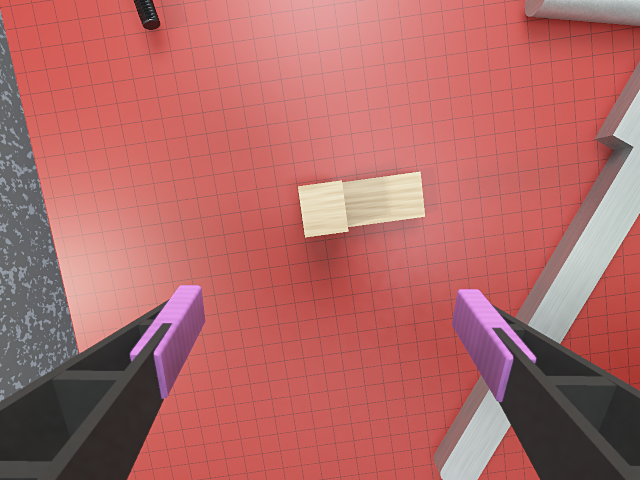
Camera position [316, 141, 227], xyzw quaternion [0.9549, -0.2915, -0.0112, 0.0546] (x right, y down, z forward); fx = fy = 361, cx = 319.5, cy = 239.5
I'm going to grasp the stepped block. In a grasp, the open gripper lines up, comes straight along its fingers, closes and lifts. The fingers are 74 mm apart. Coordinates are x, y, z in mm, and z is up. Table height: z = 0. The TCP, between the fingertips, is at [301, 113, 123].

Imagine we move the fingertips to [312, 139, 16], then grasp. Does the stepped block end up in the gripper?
Yes

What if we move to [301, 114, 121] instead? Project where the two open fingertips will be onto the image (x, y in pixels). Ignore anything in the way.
[203, 299] and [450, 303]

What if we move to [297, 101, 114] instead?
[223, 331] and [451, 334]

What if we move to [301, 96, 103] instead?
[249, 326] and [457, 329]

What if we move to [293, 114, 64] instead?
[227, 274] and [388, 277]

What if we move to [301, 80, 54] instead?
[286, 316] and [434, 318]

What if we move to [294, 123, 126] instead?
[158, 293] and [417, 297]
